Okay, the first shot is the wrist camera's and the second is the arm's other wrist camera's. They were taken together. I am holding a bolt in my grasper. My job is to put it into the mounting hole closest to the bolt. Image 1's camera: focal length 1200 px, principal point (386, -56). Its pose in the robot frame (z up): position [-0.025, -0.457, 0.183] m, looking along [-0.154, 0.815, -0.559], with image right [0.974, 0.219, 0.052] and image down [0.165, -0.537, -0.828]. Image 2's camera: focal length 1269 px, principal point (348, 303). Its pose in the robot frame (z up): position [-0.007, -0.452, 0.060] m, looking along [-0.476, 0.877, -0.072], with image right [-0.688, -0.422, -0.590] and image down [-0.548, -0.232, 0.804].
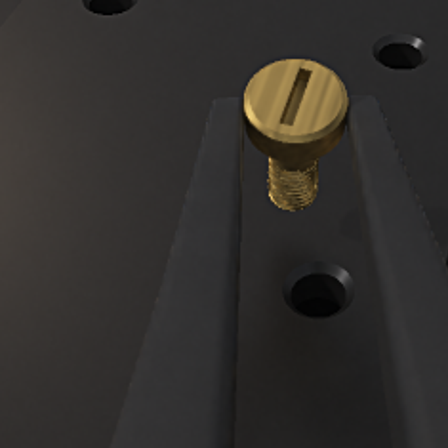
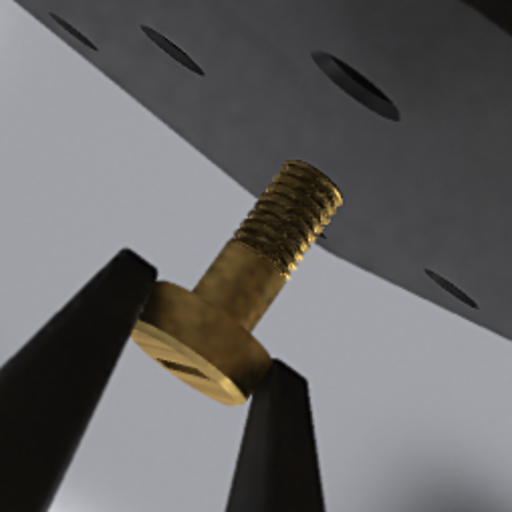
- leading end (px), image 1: (292, 190)
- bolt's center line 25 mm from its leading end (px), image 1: (295, 98)

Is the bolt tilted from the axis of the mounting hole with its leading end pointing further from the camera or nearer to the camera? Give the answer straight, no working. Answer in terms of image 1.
further
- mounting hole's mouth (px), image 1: (318, 289)
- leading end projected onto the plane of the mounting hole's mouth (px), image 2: (359, 120)
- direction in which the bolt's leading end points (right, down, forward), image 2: [0.54, -0.79, 0.28]
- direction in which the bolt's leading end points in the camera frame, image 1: [-0.07, 0.69, 0.72]
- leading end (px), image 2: (314, 181)
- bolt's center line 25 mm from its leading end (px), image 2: (184, 364)
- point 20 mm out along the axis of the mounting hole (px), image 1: (321, 199)
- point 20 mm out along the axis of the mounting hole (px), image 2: (236, 246)
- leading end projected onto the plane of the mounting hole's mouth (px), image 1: (292, 227)
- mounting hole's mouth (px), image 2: (355, 85)
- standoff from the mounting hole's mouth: 0.84 cm

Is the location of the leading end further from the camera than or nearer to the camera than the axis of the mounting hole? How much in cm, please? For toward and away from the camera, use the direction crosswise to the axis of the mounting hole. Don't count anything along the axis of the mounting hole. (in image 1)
further, 1.29 cm

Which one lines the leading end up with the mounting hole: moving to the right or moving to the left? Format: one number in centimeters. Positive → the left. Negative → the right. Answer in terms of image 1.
-0.44

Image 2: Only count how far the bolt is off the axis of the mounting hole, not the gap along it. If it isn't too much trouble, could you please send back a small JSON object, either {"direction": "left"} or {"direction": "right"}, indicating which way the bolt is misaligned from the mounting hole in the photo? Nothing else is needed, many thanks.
{"direction": "right"}

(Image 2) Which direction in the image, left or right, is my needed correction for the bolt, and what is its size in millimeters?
Left, 2.5 mm
